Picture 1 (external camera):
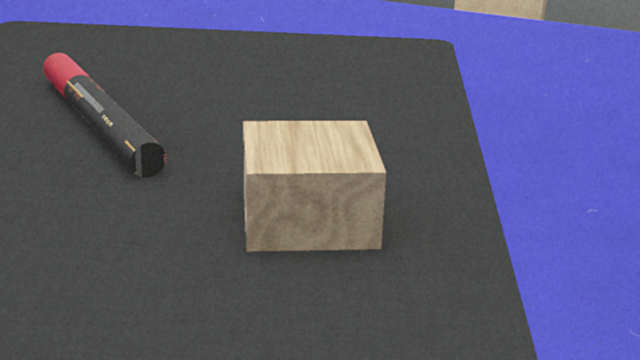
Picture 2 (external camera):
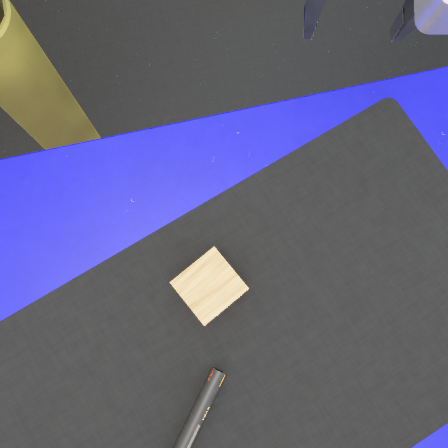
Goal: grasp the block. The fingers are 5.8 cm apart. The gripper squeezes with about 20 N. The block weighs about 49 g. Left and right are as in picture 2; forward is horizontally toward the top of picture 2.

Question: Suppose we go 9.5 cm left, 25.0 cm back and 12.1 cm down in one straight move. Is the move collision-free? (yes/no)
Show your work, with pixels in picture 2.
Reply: Path of the gripper's tip: [351, 34] to [224, 367]
Height above the table: 14.4 cm to 2.3 cm
Nothing is in the way.
Answer: yes
